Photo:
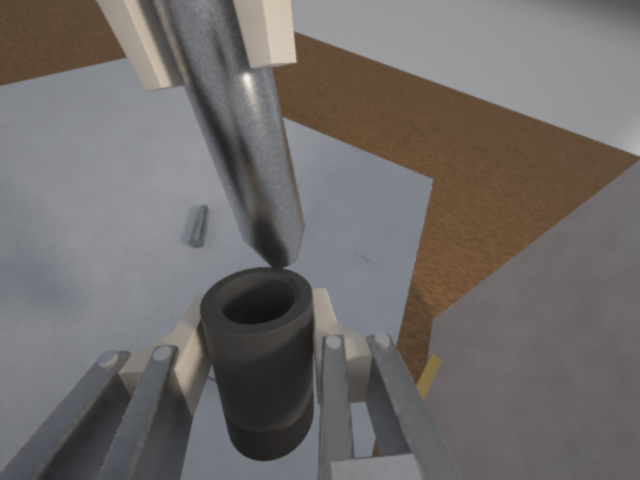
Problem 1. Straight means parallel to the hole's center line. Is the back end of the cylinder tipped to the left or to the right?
left

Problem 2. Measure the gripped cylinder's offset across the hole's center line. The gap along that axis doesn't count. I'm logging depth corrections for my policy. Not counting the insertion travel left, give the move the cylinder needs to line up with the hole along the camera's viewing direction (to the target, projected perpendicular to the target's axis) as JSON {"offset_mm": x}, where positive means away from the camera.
{"offset_mm": -20.4}

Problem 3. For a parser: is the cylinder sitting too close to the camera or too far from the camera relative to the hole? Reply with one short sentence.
It is too far from the camera.

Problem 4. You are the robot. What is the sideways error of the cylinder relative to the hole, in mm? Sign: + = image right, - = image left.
+11.0 mm

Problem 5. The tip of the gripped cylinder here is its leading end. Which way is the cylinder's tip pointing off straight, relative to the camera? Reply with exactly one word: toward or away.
away
